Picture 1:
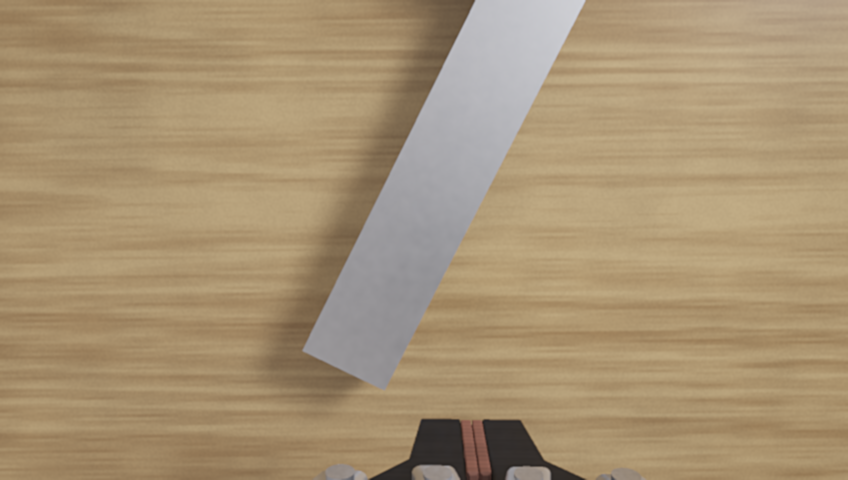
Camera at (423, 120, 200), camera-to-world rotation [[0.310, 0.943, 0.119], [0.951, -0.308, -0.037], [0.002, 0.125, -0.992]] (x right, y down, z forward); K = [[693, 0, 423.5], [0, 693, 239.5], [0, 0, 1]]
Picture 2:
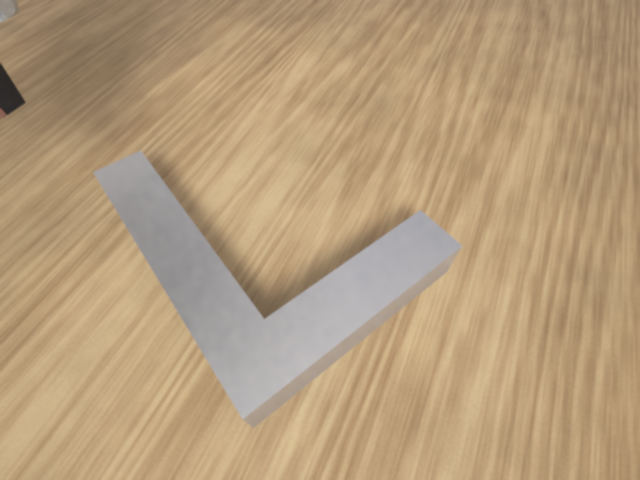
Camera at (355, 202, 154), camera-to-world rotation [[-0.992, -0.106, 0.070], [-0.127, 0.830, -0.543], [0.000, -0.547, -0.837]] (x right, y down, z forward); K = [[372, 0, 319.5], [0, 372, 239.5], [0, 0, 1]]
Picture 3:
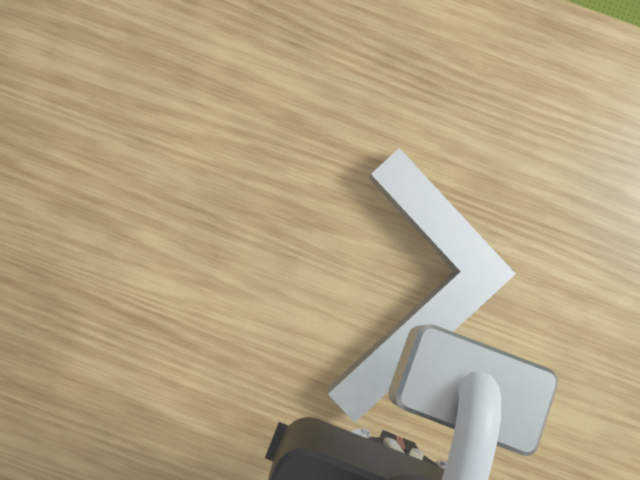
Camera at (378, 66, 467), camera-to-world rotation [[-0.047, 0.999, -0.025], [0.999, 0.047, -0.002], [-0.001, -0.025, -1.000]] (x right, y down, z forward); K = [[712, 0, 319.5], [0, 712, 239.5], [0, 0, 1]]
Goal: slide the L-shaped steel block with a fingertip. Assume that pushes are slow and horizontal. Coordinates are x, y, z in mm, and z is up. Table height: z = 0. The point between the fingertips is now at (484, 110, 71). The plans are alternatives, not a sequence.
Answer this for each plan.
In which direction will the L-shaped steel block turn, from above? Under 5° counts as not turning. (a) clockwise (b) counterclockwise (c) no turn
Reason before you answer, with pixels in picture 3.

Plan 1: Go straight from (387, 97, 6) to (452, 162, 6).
Center of mass: (422, 286)
Path: (367, 274) to (464, 379)
Looking along the push, its line passes 20 mm right of the center of mass.
Pushing on the right turns it counterclockwise.
Answer: b

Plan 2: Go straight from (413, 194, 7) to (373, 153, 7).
Center of mass: (422, 286)
Path: (516, 322) to (455, 256)
Looking along the push, its line passes 29 mm right of the center of mass.
Pushing on the right turns it counterclockwise.
Answer: b

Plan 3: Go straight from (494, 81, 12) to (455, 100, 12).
Center of mass: (422, 286)
Path: (336, 441) to (368, 382)
Looking along the push, its line passes 1 mm left of the center of mass.
That leaves almost no lever to turn it.
Answer: c

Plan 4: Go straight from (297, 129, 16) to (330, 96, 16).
Center of mass: (422, 286)
Path: (425, 135) to (371, 184)
Looking along the push, its line passes 70 mm right of the center of mass.
Pushing on the right turns it counterclockwise.
Answer: b

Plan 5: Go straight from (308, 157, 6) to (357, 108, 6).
Center of mass: (422, 286)
Path: (465, 157) to (386, 229)
Looking along the push, its line passes 42 mm right of the center of mass.
Pushing on the right turns it counterclockwise.
Answer: b

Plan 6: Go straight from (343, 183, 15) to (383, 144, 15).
Center of mass: (422, 286)
Path: (507, 212) to (443, 271)
Looking along the push, its line passes 2 mm left of the center of mass.
That leaves almost no lever to turn it.
Answer: c
